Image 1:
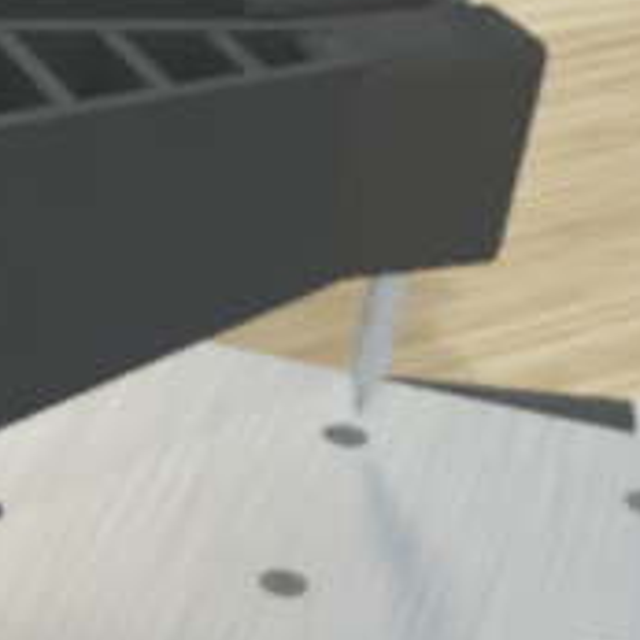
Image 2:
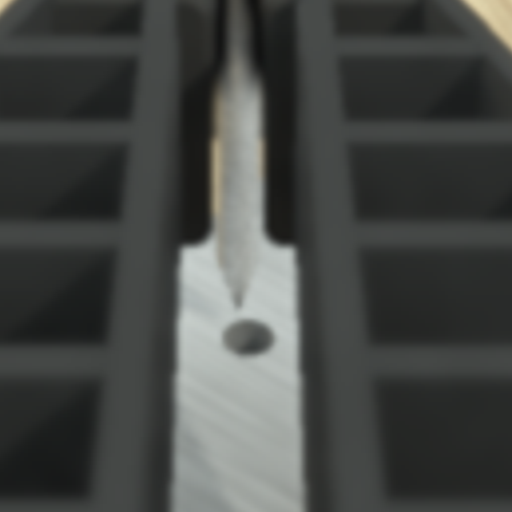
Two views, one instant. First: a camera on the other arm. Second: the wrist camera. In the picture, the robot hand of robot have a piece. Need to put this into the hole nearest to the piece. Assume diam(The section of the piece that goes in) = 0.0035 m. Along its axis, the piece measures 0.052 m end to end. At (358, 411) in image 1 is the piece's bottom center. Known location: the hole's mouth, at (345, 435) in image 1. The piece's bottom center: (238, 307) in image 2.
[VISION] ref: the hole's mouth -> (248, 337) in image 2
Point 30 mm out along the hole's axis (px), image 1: (409, 145)
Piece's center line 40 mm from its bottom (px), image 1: (447, 11)
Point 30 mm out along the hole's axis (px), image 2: (249, 34)
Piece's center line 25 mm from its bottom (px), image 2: (238, 56)
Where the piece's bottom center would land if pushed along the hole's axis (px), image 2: (238, 325)
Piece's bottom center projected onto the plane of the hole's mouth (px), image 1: (354, 429)
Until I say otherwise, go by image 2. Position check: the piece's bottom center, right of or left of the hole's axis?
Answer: Left
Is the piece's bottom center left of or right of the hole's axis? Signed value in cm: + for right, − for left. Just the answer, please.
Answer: -0.09
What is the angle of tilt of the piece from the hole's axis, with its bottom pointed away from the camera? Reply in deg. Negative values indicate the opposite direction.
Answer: 0
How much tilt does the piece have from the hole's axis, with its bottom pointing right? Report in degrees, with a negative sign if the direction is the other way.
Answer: 0
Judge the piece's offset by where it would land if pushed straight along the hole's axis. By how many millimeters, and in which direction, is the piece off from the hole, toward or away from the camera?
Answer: 1.4 mm away from the camera
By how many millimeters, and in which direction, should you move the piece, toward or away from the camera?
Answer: 1.4 mm toward the camera
